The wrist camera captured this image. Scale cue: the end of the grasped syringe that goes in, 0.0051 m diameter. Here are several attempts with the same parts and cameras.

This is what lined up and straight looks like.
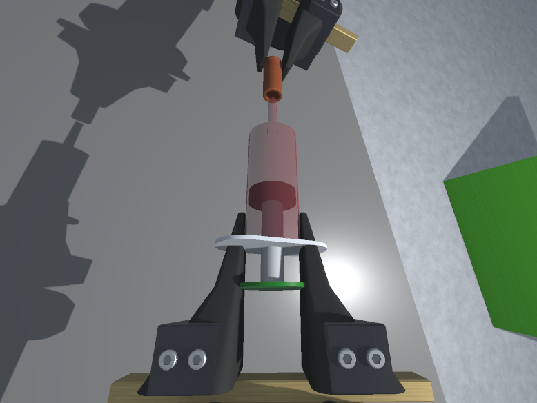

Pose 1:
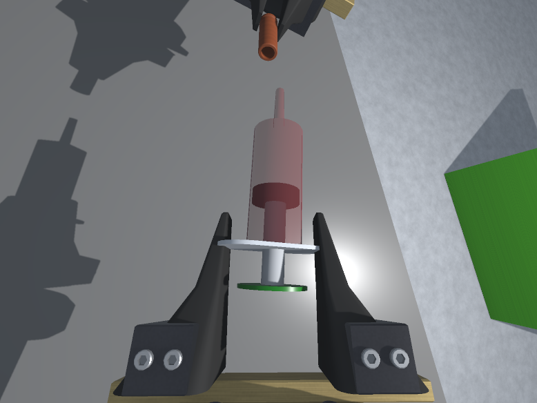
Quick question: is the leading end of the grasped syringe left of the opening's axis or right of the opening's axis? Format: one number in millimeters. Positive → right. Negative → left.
6.5

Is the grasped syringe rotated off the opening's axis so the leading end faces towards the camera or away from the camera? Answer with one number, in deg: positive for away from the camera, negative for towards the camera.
-5

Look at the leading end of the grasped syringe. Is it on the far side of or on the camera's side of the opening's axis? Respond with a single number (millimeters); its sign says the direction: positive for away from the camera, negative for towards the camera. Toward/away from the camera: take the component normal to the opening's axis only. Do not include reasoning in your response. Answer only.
0.6

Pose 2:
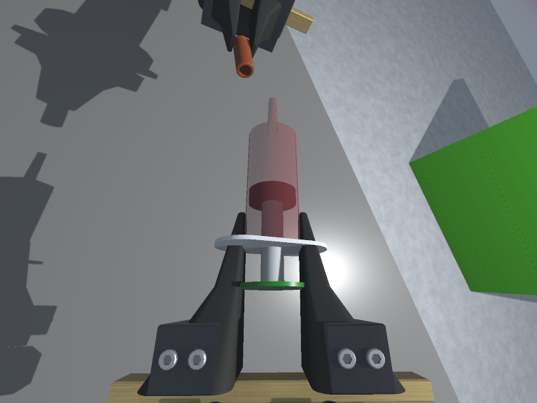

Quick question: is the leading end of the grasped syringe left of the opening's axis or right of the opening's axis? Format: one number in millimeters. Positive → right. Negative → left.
11.9

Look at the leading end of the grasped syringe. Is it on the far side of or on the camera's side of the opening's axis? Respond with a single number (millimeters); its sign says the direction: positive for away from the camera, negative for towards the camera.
-2.8

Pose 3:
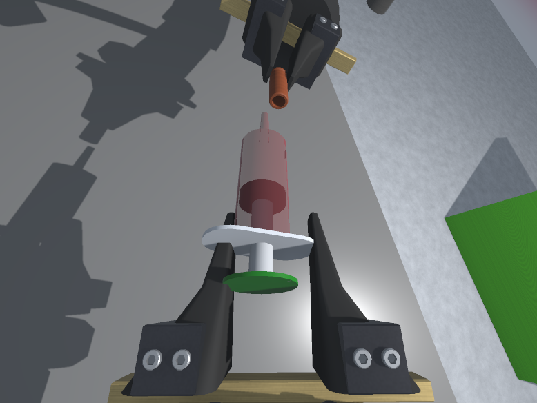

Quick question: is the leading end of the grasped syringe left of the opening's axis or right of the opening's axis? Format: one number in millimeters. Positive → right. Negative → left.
-7.5

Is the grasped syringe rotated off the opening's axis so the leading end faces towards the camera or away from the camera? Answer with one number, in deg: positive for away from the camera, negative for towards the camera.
0

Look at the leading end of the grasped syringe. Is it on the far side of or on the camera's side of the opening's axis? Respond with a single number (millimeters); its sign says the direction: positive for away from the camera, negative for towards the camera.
7.4

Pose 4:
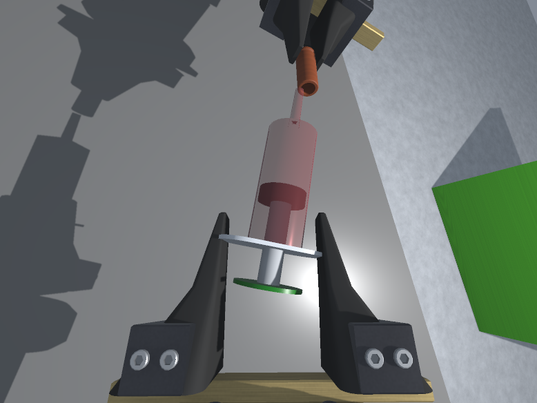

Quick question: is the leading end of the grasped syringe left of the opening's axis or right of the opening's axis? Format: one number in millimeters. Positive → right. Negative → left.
-4.1

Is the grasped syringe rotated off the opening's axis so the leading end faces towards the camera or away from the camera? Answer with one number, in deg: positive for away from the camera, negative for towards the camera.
-7

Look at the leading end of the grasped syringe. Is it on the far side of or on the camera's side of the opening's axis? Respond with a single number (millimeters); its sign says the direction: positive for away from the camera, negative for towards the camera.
-0.9

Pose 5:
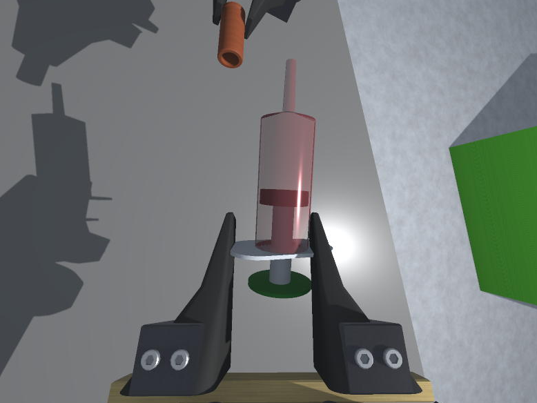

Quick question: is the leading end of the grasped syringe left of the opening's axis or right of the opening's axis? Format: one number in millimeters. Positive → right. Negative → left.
24.9

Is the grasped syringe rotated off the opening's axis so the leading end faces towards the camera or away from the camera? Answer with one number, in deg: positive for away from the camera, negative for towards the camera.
-18

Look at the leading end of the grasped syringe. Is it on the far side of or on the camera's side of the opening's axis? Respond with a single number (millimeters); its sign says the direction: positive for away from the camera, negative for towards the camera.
-2.5

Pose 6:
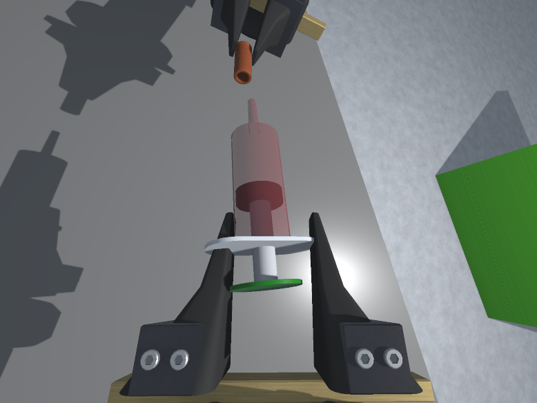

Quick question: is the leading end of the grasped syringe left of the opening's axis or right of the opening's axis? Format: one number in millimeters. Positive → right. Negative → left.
5.2

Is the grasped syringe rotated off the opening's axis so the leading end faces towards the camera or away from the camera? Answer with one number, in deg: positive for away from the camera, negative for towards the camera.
1

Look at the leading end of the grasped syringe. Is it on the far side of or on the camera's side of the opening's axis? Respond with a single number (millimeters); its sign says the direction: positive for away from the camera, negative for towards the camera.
-4.9

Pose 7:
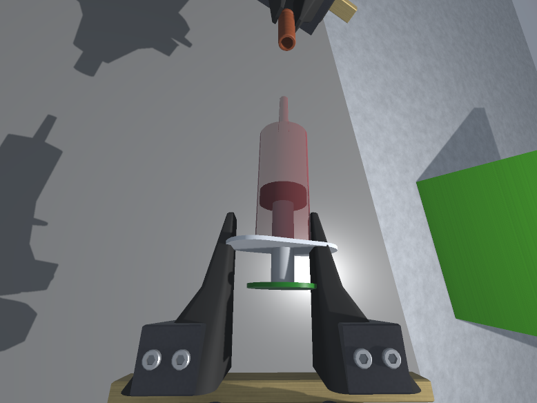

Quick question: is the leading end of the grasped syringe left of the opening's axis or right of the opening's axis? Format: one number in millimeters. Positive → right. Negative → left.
-2.6

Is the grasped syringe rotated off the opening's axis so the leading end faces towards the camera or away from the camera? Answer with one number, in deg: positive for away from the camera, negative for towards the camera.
-1

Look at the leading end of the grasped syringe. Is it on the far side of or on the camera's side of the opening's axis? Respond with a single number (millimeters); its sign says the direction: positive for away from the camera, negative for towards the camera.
-1.1
